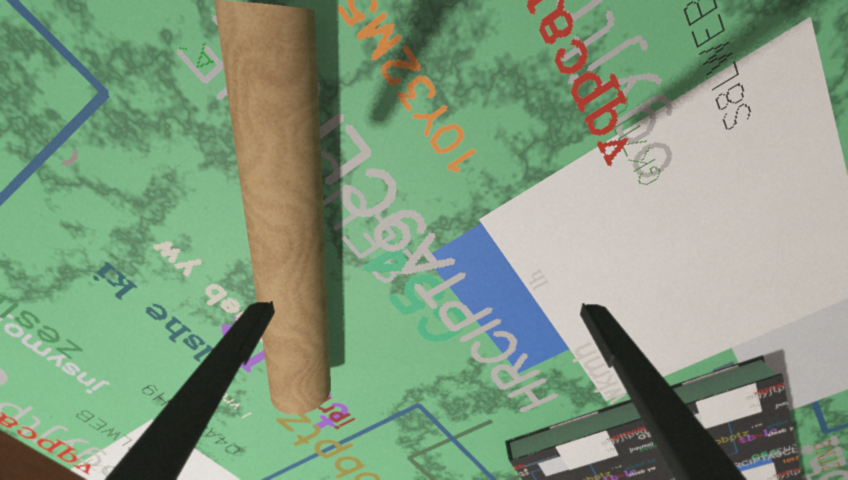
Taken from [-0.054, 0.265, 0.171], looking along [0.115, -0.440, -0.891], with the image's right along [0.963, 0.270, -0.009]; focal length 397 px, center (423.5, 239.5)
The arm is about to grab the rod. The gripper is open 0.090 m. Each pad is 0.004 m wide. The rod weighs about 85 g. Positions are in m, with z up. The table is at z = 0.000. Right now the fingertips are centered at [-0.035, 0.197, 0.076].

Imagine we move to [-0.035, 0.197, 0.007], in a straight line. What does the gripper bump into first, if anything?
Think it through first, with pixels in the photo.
Path of the gripper's tip: [426, 307] to [427, 214]
Height above the table: 0.076 m to 0.007 m
After 0.049 m, a finger hits the rod at [303, 232].
Answer: The rod

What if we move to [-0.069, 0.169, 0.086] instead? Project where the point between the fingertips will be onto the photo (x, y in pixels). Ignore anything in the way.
[289, 375]

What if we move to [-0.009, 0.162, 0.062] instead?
[468, 373]
